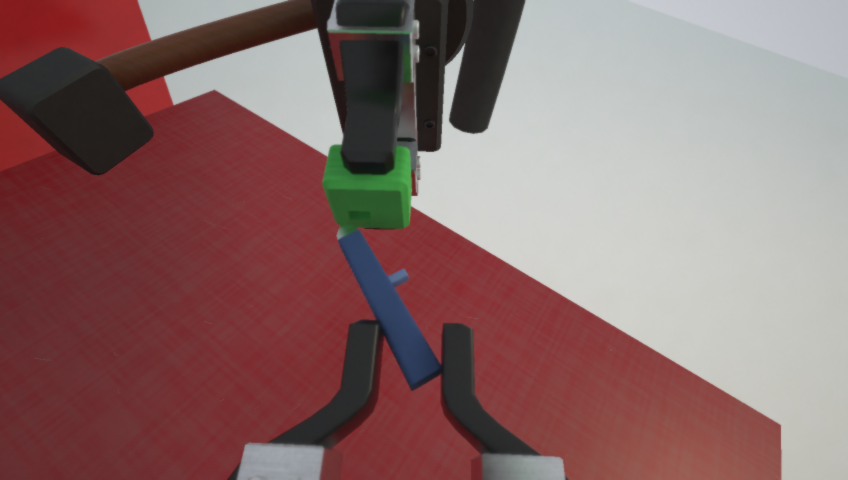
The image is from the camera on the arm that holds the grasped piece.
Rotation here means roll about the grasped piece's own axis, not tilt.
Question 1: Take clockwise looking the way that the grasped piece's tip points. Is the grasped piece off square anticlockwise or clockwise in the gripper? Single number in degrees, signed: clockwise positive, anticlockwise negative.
0
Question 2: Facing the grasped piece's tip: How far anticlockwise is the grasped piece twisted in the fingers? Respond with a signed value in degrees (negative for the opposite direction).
0
